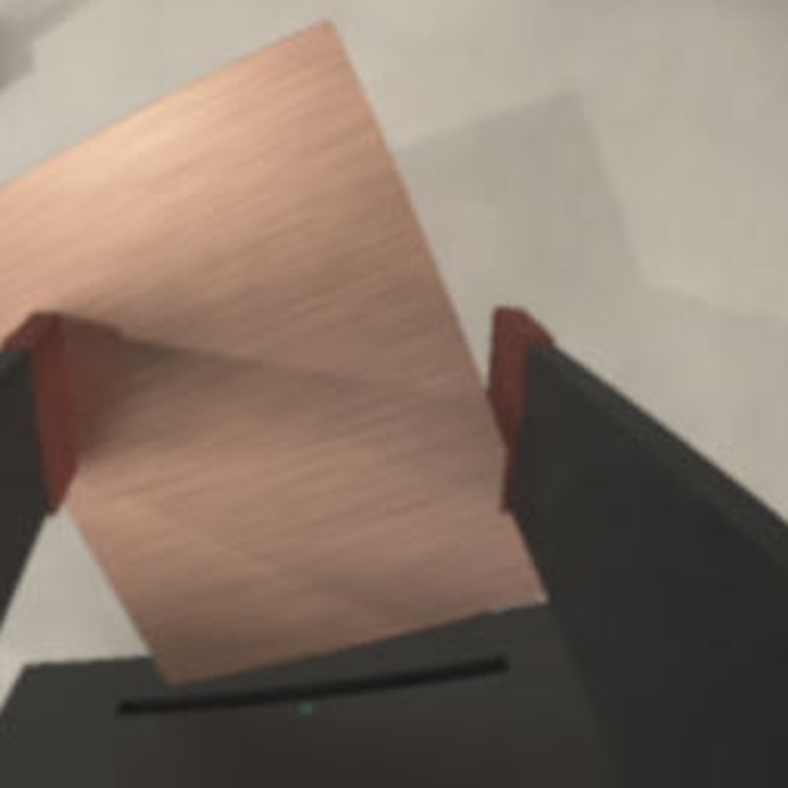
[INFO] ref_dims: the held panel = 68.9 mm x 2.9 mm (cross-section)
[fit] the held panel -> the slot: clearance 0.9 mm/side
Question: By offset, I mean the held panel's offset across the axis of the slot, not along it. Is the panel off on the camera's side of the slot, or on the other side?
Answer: the camera's side
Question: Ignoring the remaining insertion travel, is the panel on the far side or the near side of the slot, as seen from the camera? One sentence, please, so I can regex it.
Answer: It is on the near side.
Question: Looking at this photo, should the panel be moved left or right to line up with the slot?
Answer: It should be moved left.
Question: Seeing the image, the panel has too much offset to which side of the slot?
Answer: The right
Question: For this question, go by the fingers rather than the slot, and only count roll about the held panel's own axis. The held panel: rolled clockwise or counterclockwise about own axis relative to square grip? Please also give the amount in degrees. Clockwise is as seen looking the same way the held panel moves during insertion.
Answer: Clockwise, 13°
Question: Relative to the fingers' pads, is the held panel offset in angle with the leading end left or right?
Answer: Right
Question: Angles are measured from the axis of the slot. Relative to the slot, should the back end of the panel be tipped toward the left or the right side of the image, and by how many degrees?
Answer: Toward the right side, 14 degrees
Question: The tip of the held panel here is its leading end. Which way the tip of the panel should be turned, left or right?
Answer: It should be turned to the left.
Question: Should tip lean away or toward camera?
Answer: away
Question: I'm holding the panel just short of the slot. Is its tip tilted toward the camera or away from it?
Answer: Toward the camera.
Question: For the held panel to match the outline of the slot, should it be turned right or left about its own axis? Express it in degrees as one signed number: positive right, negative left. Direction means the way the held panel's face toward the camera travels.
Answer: 9
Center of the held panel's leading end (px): (348, 642)
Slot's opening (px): (308, 691)
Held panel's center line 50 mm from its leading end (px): (219, 371)
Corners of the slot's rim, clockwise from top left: (120, 700), (504, 655), (509, 671), (115, 716)
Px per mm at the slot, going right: 5.7
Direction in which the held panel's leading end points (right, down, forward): [0.41, 0.88, 0.23]
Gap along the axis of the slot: 12 mm
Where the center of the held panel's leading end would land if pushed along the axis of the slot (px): (357, 697)
